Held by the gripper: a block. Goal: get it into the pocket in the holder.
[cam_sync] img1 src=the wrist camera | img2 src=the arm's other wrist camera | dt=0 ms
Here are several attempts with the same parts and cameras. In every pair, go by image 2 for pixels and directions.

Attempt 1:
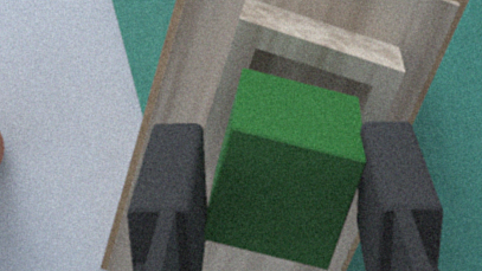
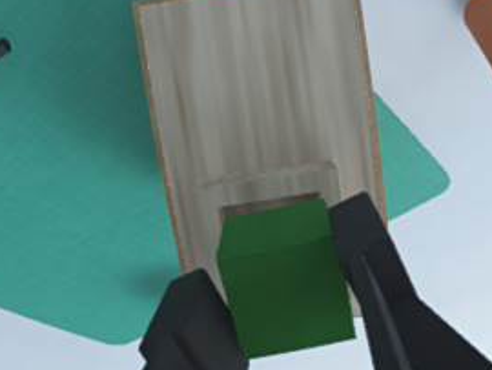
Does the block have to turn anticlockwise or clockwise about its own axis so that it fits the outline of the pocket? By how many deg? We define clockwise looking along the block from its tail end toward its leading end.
Clockwise, 3 degrees
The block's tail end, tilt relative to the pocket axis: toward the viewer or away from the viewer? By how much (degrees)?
0 degrees
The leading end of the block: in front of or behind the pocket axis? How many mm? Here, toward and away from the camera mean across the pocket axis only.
In front, 1 mm
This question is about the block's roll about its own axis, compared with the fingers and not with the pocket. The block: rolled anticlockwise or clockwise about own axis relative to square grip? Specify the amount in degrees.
Clockwise, 15 degrees

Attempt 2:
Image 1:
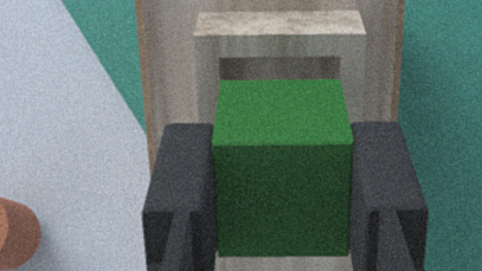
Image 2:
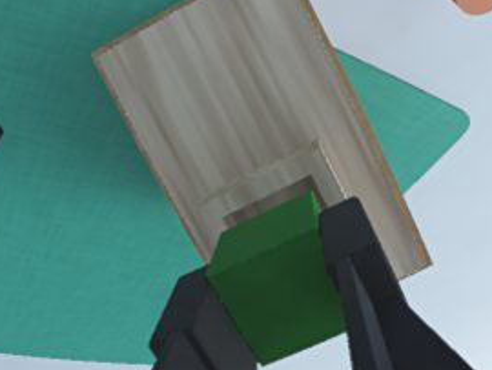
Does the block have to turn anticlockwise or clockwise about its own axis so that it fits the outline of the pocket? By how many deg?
0 degrees
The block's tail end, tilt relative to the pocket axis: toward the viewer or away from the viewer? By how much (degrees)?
0 degrees
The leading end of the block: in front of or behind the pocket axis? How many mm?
0 mm
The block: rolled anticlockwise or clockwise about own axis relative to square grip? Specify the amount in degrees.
0 degrees

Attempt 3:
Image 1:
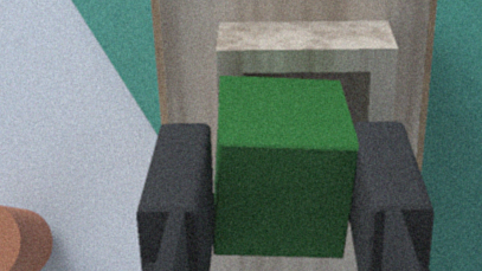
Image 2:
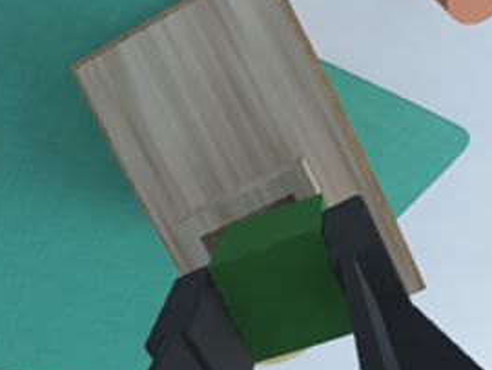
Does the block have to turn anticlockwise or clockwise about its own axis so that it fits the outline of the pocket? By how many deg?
Anticlockwise, 5 degrees
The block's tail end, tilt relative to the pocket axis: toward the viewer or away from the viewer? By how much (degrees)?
Away, 2 degrees
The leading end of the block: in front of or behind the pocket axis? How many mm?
In front, 3 mm
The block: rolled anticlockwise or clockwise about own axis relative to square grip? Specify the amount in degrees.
Clockwise, 5 degrees
